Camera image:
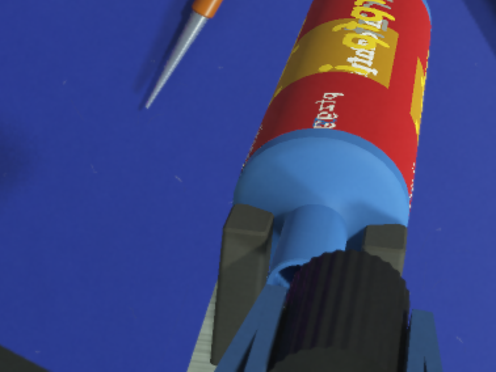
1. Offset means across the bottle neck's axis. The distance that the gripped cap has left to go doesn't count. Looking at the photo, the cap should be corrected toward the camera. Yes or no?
No
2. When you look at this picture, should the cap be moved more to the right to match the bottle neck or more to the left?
left
